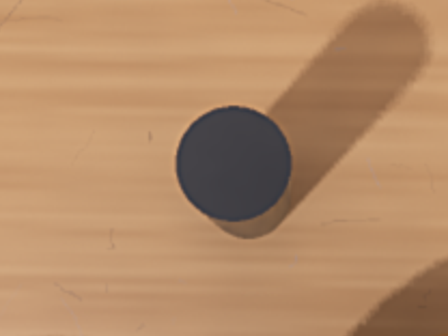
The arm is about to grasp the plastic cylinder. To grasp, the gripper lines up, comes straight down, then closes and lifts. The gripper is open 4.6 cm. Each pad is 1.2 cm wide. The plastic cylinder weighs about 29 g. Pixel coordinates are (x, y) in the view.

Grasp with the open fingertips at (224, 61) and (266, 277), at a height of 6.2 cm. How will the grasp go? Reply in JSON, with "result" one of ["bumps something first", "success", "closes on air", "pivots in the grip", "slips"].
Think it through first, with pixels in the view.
Way in: clear.
The fingers overlap it by 2.3 cm from their tips.
Width at the pads: 2.1 cm
Once gripped, the pads press on it head-on.
Weight: about 29 g
Center of mass: (242, 182), 0.2 cm horizontally from the middle of where it's gripped
The pads can hold that.
Answer: {"result": "success"}
